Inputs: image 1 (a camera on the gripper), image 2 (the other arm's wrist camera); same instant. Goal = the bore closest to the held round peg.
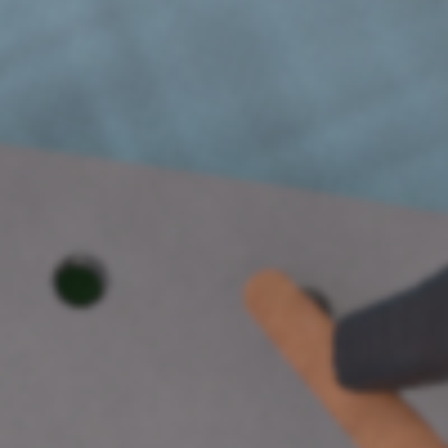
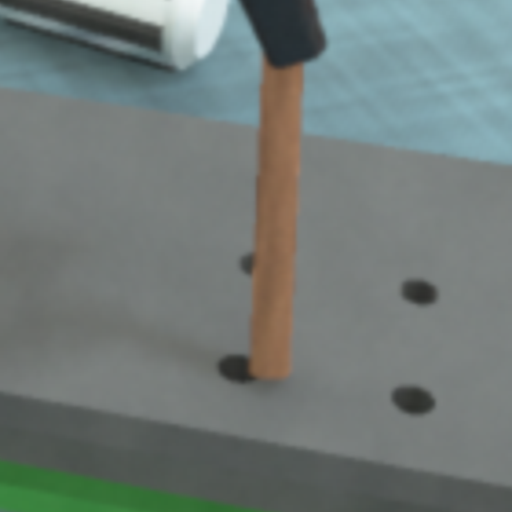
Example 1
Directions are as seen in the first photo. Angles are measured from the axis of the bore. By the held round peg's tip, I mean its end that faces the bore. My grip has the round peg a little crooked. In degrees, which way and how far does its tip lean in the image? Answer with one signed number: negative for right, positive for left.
4°
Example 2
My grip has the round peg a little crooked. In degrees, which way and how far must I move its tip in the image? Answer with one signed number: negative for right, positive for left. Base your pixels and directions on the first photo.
-4°
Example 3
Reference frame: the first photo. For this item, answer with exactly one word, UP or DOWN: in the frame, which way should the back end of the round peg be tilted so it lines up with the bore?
UP
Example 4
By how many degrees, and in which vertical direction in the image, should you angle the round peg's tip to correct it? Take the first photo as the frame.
23° down
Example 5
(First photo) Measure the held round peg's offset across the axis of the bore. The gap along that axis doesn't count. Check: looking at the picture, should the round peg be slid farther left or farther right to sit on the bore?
Farther right
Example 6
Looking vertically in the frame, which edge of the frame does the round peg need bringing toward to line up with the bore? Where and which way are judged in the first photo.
The bottom edge
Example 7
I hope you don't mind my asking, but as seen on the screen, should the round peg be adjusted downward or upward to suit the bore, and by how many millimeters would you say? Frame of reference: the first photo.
Downward, 1.5 mm
